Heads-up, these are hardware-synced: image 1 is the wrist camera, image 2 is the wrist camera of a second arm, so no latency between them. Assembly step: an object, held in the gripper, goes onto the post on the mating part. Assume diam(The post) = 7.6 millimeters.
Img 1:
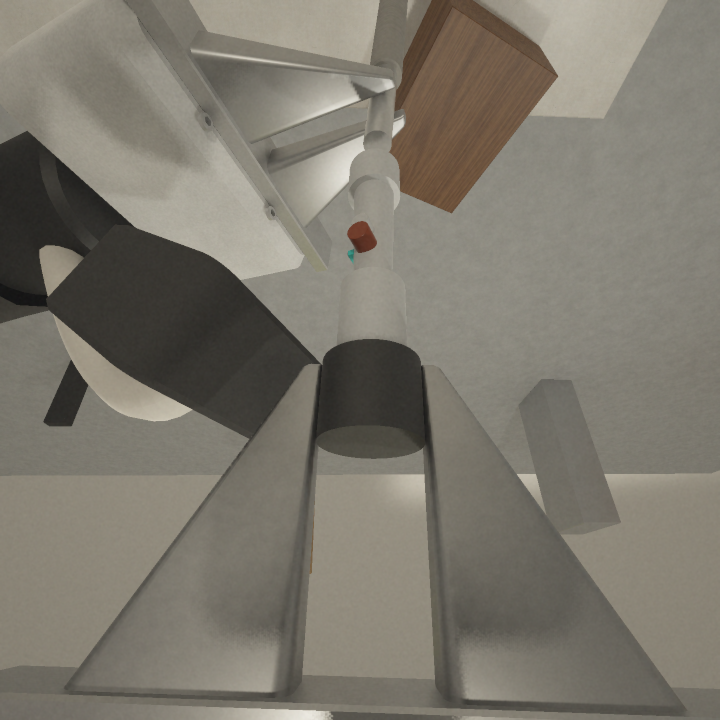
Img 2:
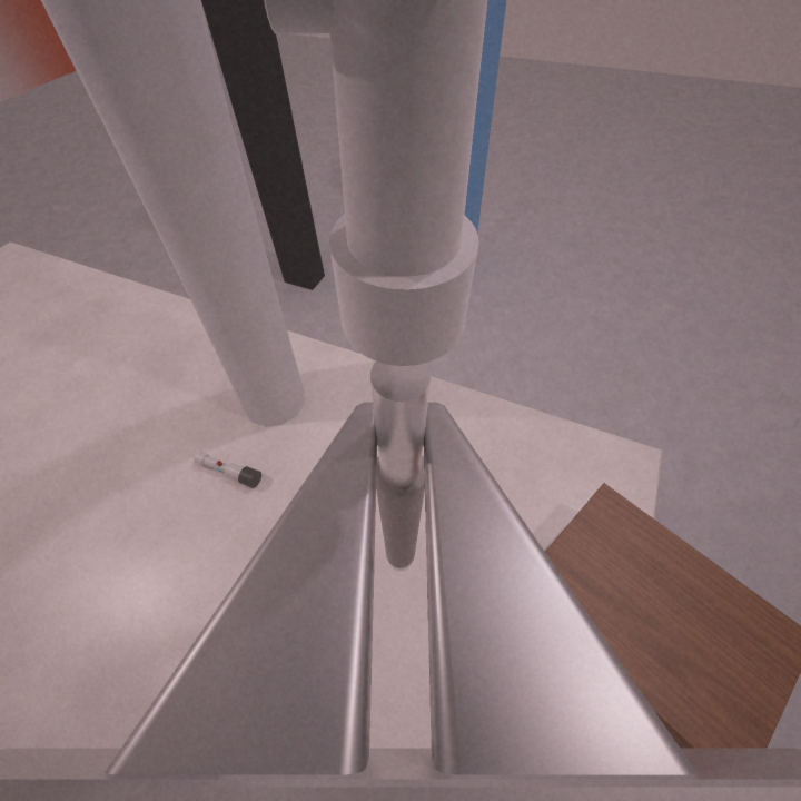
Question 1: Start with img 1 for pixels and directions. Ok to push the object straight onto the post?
No. Tilt the object's rear end 4° left, pivoting on its leading end. Then guide it straight on.
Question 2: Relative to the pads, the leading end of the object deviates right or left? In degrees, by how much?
0°
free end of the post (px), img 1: (377, 144)
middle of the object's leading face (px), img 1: (374, 171)
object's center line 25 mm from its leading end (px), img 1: (373, 242)
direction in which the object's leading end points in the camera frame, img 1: [0.03, -0.87, 0.49]
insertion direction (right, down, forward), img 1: [0.09, -0.88, 0.47]
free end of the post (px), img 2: (400, 375)
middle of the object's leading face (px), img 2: (403, 319)
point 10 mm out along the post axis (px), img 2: (400, 323)
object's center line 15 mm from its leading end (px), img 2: (404, 179)
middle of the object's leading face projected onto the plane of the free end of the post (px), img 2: (402, 375)
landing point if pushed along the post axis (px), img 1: (377, 145)
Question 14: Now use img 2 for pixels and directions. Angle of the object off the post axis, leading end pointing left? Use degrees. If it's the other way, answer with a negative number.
0
